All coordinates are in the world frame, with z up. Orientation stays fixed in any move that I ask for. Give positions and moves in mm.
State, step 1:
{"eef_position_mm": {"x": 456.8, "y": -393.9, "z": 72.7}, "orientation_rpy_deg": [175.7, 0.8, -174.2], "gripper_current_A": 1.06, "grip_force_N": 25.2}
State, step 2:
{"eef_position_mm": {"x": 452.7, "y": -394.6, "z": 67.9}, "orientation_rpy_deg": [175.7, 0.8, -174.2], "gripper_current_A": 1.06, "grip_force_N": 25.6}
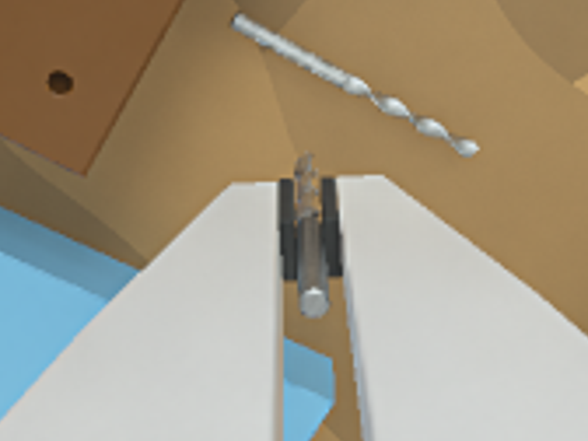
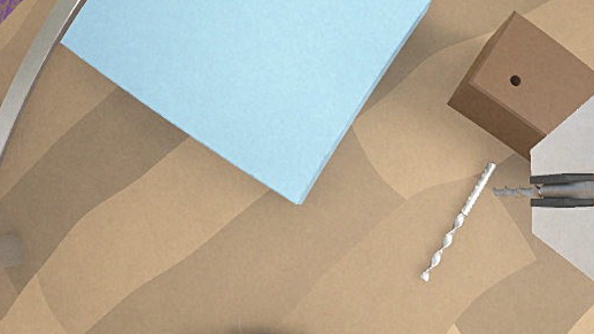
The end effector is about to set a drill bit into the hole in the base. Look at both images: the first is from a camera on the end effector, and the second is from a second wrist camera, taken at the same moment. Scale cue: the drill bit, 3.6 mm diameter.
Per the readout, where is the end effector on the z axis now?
67.9 mm

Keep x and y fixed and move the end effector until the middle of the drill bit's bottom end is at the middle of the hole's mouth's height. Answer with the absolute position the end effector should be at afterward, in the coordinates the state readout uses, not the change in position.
{"x": 452.7, "y": -394.6, "z": 59.6}

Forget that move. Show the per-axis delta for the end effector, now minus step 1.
{"x": -4.1, "y": -0.7, "z": -4.8}
